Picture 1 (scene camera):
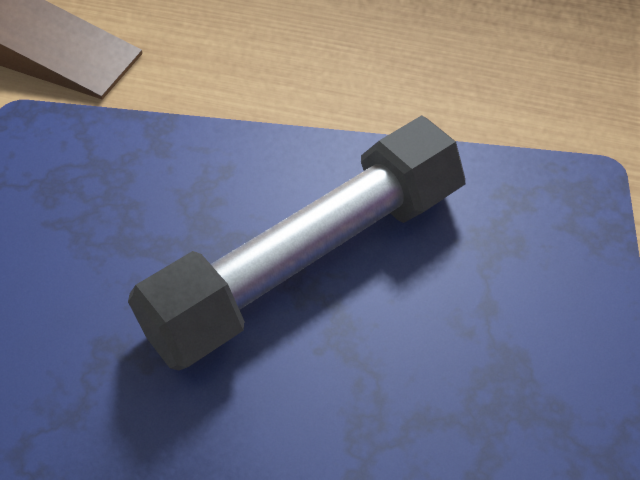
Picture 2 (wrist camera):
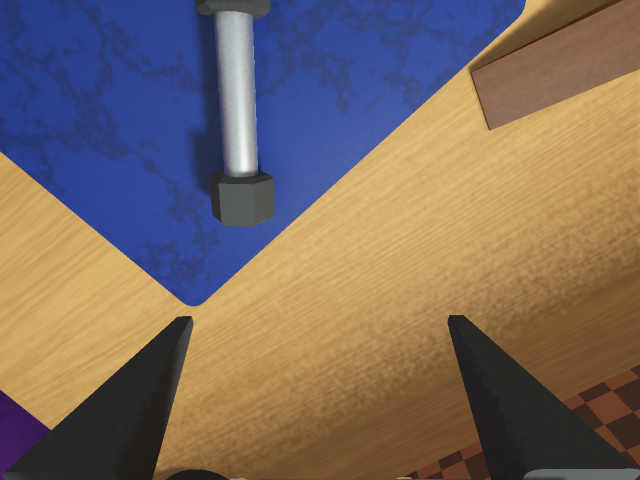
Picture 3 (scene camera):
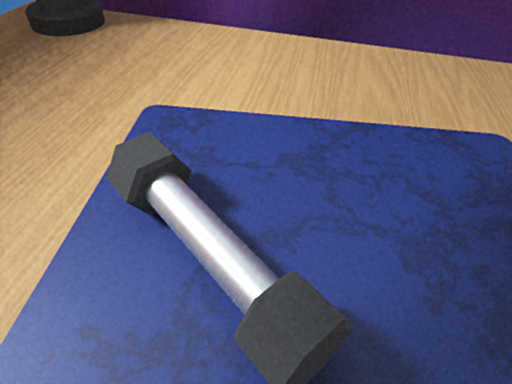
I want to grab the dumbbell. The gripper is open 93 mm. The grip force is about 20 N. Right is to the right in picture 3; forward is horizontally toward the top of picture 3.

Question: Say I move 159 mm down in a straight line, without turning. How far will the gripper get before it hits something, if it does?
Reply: About 135 mm
